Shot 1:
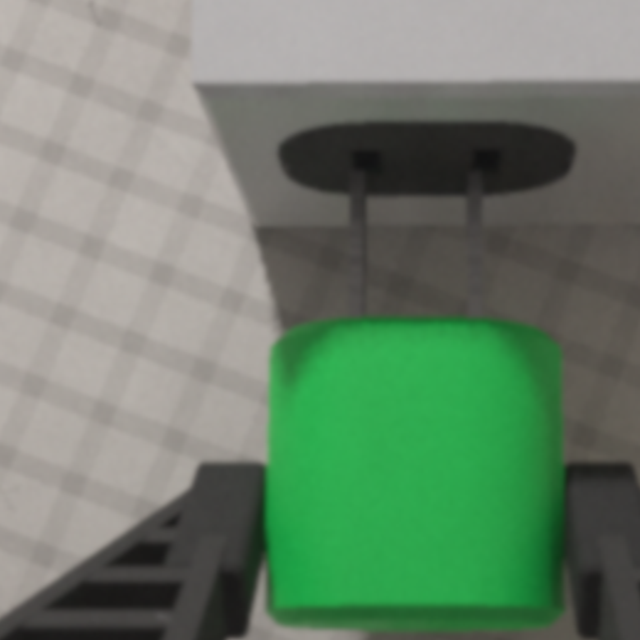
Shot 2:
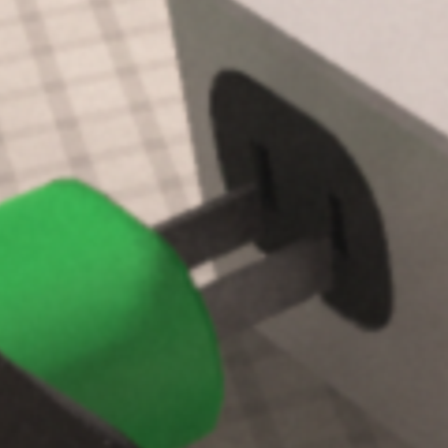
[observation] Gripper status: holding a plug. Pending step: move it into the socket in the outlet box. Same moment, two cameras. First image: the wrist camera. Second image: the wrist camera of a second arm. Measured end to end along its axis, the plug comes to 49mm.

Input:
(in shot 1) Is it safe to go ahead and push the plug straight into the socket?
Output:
No. Swing the plug's rear end 2.1° away from the camera, pivoting on its tip. Move the plug 1.2 mm right and 4.6 mm towards the camera. Then guide it straight in.
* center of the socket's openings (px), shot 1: [427, 162]
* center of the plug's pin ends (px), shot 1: [416, 178]
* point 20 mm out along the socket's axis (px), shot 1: [428, 346]
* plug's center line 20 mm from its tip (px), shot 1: [415, 356]
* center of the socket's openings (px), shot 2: [299, 200]
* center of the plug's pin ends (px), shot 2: [295, 232]
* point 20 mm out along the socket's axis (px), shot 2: [135, 281]
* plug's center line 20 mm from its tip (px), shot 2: [131, 307]
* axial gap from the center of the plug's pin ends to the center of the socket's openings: 0.3 mm
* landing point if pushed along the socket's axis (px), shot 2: [298, 231]
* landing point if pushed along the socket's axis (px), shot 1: [416, 175]
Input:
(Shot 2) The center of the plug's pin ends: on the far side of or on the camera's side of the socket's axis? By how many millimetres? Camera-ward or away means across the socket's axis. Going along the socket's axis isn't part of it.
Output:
3.8 mm to the far side
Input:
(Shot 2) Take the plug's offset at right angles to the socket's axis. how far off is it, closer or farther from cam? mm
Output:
farther, 3.8 mm
